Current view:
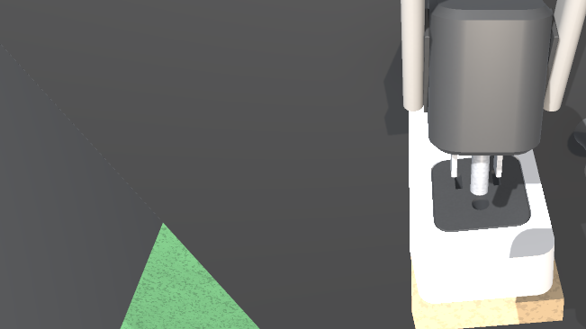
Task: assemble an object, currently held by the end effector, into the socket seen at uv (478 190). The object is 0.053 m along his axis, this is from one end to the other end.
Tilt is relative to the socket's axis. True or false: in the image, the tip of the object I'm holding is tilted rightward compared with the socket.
False
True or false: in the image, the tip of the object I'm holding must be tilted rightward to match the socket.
True
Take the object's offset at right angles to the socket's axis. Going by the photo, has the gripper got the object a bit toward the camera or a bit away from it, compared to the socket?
A bit toward the camera, 18.1 mm.
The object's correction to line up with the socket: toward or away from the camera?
Away
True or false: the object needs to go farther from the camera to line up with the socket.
True
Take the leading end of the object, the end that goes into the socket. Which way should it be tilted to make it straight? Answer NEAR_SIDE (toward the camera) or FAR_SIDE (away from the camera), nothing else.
FAR_SIDE
